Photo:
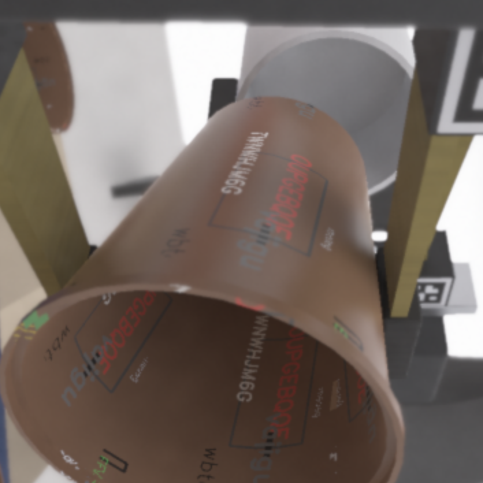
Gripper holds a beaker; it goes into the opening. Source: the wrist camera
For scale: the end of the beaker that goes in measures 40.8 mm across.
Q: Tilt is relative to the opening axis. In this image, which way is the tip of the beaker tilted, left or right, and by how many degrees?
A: Right, 8 degrees
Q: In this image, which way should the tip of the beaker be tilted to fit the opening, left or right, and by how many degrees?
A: Left, 8 degrees
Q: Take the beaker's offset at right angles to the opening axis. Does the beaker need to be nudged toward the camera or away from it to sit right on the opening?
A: Toward it
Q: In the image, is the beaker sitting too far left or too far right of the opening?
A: Left
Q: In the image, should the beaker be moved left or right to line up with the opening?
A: Right
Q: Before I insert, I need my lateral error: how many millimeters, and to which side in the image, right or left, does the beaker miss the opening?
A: 12.7 mm, left
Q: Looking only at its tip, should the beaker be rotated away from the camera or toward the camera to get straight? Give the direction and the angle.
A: Toward the camera, 4°
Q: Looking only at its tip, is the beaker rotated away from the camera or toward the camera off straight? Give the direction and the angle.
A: Away from the camera, 4°
